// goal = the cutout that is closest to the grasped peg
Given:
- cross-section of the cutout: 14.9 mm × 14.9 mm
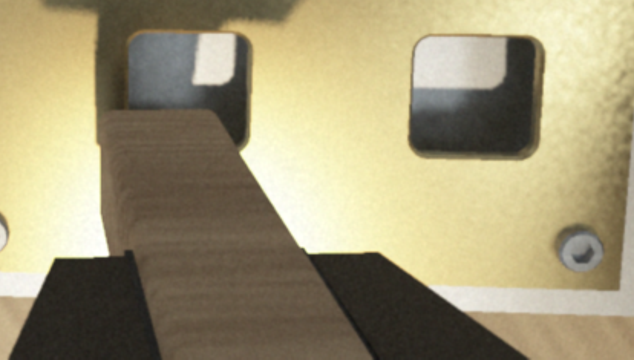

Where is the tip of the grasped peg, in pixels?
[158, 166]
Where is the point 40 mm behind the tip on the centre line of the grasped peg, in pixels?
[226, 339]
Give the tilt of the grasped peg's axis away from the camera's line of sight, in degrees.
21 degrees
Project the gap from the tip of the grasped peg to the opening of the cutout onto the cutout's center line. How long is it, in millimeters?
Can't tell exactly from nearly end-on: probably 5 to 20 mm. A side view would settle it.
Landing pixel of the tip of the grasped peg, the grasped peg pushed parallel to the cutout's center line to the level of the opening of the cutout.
[156, 139]
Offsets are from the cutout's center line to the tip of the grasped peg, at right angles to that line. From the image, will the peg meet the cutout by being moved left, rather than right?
No
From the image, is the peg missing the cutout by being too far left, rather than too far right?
Yes
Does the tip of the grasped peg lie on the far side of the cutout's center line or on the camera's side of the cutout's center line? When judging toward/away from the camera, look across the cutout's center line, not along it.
far side
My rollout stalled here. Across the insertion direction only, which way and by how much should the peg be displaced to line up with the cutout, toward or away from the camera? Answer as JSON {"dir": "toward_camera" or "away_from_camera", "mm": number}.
{"dir": "toward_camera", "mm": 5.6}
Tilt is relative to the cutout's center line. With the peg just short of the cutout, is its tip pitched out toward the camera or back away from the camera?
Out toward the camera
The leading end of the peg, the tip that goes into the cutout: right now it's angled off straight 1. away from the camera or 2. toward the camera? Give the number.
2
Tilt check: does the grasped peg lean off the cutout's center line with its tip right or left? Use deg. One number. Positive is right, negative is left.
-6
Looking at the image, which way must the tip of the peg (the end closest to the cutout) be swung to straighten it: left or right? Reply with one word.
right
